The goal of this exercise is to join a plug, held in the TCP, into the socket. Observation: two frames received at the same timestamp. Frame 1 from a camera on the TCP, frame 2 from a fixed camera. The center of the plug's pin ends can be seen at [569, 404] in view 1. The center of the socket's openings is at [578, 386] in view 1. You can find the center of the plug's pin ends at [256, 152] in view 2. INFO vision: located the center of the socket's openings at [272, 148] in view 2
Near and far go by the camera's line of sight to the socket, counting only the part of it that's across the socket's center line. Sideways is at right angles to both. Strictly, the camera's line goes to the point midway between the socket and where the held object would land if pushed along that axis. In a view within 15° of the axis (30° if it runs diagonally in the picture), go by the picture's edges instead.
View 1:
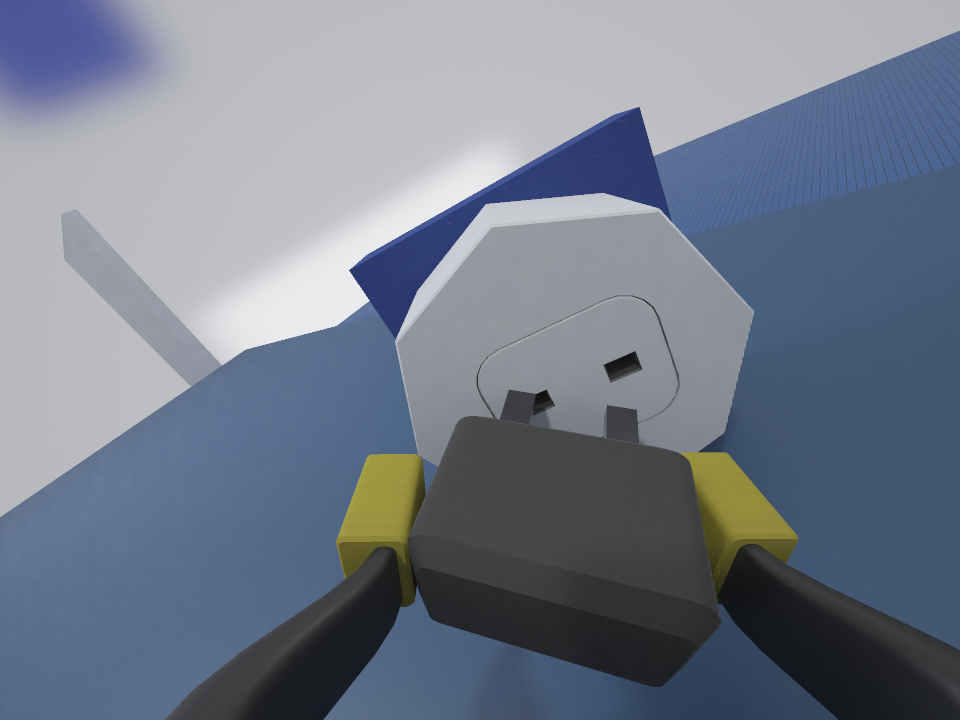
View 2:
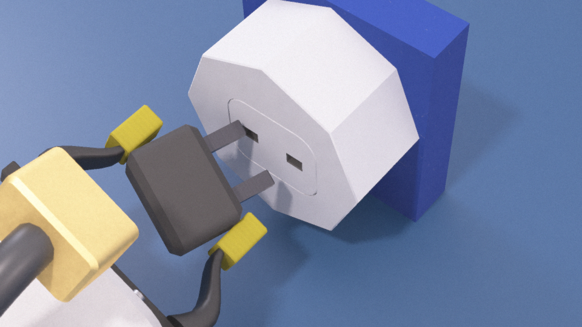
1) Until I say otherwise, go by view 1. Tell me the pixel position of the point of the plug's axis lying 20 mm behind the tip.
[561, 475]
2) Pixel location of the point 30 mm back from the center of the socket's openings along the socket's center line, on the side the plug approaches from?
[618, 476]
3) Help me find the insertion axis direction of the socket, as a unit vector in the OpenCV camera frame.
[-0.01, -0.46, 0.89]
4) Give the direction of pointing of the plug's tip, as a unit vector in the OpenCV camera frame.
[0.26, -0.59, 0.76]
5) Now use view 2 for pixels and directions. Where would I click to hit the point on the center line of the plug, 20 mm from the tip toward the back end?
[210, 176]
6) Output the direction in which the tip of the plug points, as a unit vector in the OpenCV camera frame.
[0.85, -0.46, 0.27]
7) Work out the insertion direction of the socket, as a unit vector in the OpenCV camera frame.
[0.64, -0.62, 0.45]
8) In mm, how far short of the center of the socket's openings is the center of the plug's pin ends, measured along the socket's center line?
5.2 mm
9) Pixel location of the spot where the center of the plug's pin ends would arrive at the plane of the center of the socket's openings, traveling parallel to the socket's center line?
[265, 143]
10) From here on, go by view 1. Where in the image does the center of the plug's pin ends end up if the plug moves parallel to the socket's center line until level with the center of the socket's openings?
[565, 392]
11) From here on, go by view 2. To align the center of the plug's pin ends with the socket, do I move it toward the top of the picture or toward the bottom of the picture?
down
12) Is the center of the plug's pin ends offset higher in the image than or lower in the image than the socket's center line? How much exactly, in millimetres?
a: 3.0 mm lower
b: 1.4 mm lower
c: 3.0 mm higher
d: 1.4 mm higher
c
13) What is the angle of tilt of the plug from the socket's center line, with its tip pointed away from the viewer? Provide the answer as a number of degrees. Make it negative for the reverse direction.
-11
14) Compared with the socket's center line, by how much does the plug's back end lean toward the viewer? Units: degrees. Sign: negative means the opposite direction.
-11
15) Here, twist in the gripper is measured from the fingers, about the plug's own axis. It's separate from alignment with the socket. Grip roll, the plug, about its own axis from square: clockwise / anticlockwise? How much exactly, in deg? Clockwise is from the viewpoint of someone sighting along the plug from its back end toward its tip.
1 degree anticlockwise
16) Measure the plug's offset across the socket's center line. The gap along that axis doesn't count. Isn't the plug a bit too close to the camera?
No
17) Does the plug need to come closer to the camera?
Yes.
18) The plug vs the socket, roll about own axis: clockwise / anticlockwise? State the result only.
clockwise
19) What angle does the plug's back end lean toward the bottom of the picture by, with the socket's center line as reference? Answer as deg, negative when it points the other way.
-15
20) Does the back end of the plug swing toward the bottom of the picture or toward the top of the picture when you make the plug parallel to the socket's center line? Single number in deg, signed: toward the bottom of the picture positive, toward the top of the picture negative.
15
